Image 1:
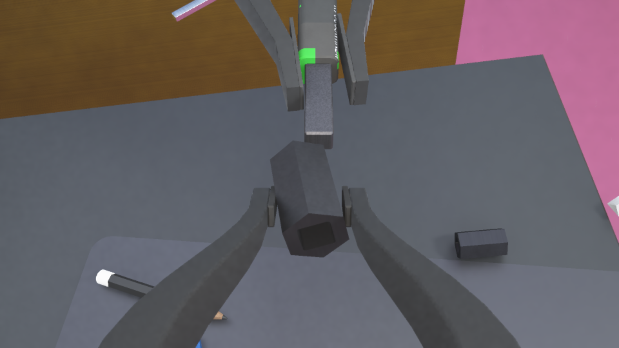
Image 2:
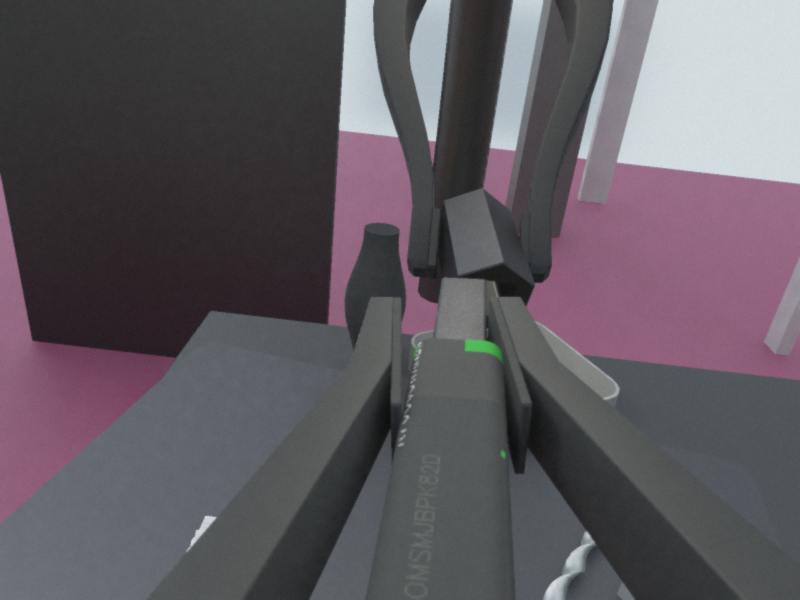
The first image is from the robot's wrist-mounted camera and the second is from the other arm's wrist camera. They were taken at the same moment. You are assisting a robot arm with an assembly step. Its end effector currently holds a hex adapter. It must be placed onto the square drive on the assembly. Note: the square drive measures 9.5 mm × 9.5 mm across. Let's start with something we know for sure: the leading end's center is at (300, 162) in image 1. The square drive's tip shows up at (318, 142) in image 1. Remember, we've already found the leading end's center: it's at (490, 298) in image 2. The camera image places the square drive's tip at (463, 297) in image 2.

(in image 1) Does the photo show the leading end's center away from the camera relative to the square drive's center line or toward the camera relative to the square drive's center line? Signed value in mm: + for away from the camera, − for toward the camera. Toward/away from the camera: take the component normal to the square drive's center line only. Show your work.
Image 1: leading end at (300, 162), square drive at (318, 142)
Image 2: leading end at (490, 298), square drive at (463, 297)
Let g be the gap along the axis, d the offset away from image 1's camera, and s the offset to the right in image 1
s ≈ -6.2 mm
In image 1 it looks 6.8 mm out along the axis: 0.81 g + 0.59 d + 0.01 s = 6.8
In image 2 it looks 0.1 mm out along the axis: 0.43 g - 0.9 d - 0.02 s = 0.1
Solving: g = 6.3 mm, d = 3.0 mm
Answer: 3.0
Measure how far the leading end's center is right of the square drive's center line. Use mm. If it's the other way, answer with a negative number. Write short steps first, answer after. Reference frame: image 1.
Leading end at (300, 162), square drive at (318, 142)
Gap along the axis ≈ 6.3 mm
Pushed straight on, it lands at (300, 147)
Its miss has a component of 18.6 px left
Scale that way ≈ 3.01 px/mm
Offset = 18.6 / 3.01 = 6.2 mm
Answer: -6.2
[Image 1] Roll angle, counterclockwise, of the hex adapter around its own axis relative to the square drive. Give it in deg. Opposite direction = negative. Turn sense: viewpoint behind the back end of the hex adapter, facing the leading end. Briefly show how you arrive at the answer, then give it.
Across its leading end, its midline runs from (273, 170) to (326, 155)
Matched to the square drive, that would run from (273, 166) to (326, 159)
So it's rolled about 11° counterclockwise
Answer: 11
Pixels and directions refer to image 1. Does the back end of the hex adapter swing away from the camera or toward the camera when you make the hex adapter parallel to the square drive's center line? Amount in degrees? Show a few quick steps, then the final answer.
If it were straight, the hex adapter would be seen about 56° from end-on
It's seen about 42° from end-on
Its back end leans 56 - 42 = 14° toward the camera, so its leading end points away from the camera
Answer: away, 14 deg
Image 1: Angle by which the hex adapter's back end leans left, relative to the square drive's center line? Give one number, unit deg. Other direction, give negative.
-9
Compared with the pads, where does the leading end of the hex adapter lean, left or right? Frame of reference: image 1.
left
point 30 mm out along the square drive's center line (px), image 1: (319, 222)
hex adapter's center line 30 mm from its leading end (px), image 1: (315, 230)
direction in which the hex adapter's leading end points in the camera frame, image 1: [-0.16, -0.67, 0.72]
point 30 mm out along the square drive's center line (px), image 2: (466, 248)
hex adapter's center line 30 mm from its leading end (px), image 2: (473, 226)
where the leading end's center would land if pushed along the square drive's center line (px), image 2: (491, 311)
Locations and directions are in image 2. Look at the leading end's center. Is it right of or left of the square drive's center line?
right
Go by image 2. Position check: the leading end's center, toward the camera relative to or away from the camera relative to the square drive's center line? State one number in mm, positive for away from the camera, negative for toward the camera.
3.2
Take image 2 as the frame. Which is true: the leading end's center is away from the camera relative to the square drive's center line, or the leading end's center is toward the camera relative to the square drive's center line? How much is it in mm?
away, 3.2 mm
